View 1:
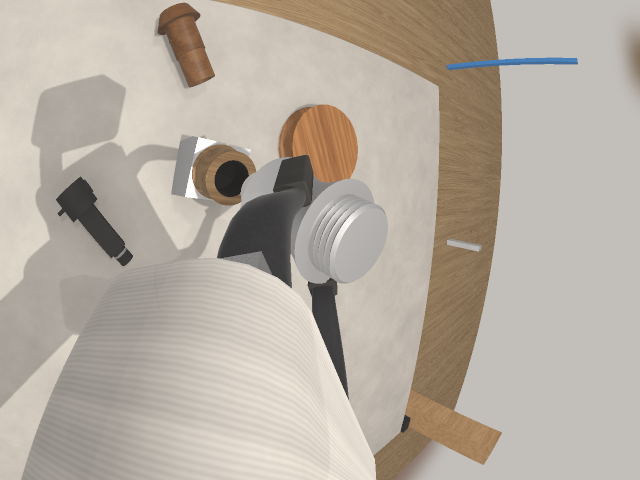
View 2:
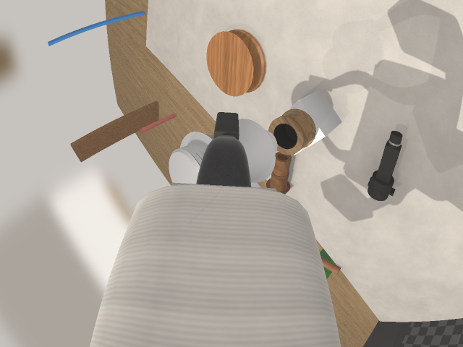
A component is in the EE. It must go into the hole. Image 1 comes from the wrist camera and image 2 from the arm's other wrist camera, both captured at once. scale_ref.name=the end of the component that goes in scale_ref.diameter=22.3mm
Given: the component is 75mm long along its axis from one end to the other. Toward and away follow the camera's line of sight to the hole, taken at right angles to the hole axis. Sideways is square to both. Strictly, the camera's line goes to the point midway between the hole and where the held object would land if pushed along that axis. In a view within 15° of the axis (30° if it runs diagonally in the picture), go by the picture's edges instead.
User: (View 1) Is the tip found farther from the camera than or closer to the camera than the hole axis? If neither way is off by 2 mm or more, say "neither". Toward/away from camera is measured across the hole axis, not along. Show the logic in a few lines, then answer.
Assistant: View 1: tip at (257, 190), hole at (232, 178)
View 2: tip at (265, 143), hole at (285, 136)
Let g be the gap along the axis, d the offset away from view 1's camera, and s the offset downward in view 1
s ≈ -0.5 mm
In view 1 it looks 15.5 mm out along the axis: 0.43 g + 0.9 d = 15.5
In view 2 it looks 15.5 mm out along the axis: 0.56 g - 0.19 d - 0.81 s = 15.5
Solving: g = 28.2 mm, d = 3.7 mm
Final answer: farther
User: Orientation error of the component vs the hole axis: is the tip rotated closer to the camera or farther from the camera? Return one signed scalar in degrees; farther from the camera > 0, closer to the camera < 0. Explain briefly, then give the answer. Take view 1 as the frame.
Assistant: Tip at (257, 190)
50 mm back along its center line: (319, 223)
If it were straight, that would be at (313, 218)
The difference has a component of 8.0 px farther from the camera
At about 1.73 px/mm, that's 8.0 / 1.73 = 4.6 mm
Its tail end leans asin(4.6 / 50) = 5° that way, so its tip points closer to the camera
Final answer: -5
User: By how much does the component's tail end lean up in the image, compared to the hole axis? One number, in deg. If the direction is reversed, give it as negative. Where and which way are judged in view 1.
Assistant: -1
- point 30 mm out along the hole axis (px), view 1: (253, 189)
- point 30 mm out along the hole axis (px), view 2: (266, 148)
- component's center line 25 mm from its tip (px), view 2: (244, 152)
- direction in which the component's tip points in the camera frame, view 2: [0.68, -0.34, 0.65]
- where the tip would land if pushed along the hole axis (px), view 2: (283, 132)
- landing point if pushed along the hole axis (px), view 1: (236, 180)
